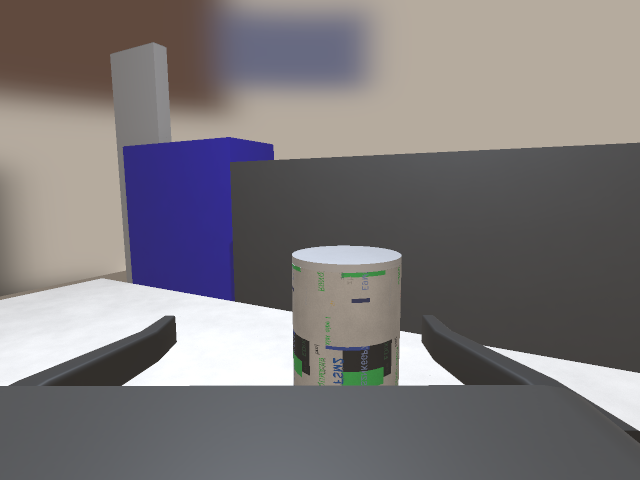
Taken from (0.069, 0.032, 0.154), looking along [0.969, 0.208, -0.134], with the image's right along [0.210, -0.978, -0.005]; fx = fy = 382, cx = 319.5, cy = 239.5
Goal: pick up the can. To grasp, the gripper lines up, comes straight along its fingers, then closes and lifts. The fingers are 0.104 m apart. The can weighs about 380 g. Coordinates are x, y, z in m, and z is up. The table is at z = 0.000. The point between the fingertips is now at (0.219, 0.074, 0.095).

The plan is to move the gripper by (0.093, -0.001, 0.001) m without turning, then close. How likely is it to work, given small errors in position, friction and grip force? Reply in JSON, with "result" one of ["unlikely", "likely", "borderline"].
{"result": "borderline"}

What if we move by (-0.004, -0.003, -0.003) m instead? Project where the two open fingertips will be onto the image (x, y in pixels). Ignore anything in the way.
(177, 341) and (428, 340)

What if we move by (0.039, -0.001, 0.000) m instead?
(220, 303) and (420, 302)
